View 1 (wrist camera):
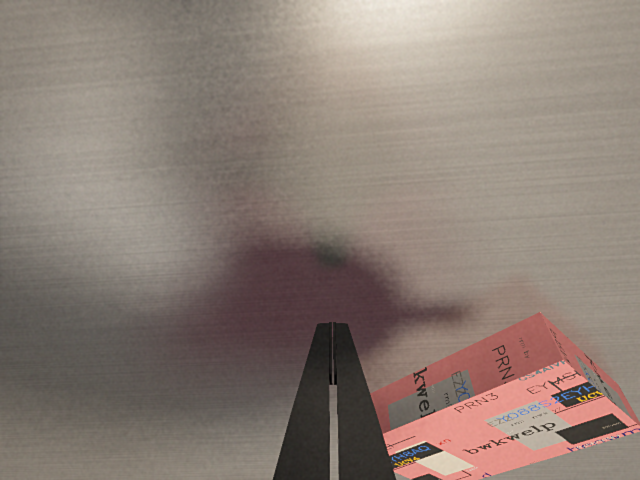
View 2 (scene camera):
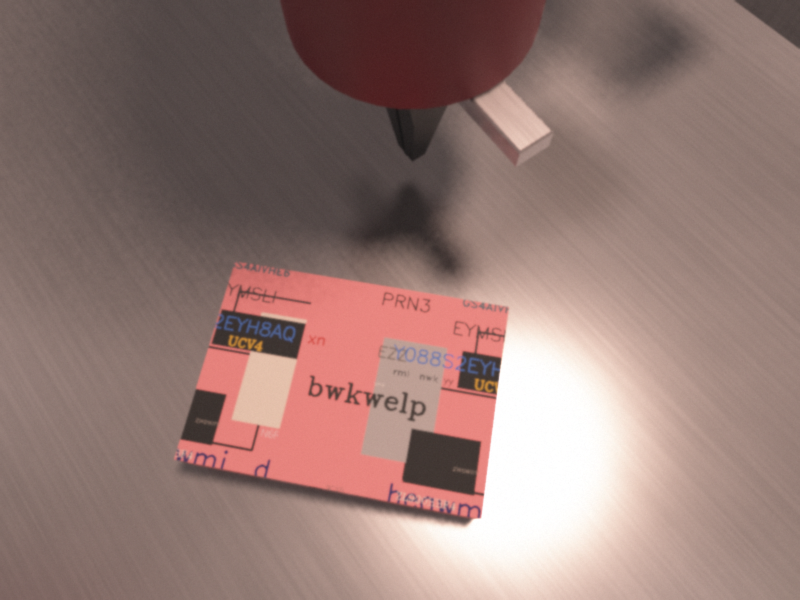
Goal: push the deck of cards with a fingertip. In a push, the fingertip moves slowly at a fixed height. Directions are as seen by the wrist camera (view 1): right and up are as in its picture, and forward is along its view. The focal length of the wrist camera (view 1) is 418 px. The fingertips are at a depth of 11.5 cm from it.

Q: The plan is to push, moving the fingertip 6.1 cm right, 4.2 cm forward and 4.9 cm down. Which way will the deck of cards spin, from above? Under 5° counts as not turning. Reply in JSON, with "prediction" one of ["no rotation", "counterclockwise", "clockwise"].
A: {"prediction": "no rotation"}

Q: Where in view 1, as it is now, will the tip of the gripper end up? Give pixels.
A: [491, 435]

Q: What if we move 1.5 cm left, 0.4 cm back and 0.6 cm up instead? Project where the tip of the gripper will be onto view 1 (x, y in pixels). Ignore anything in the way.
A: [277, 309]

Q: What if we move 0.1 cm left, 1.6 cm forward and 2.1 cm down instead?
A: [327, 385]
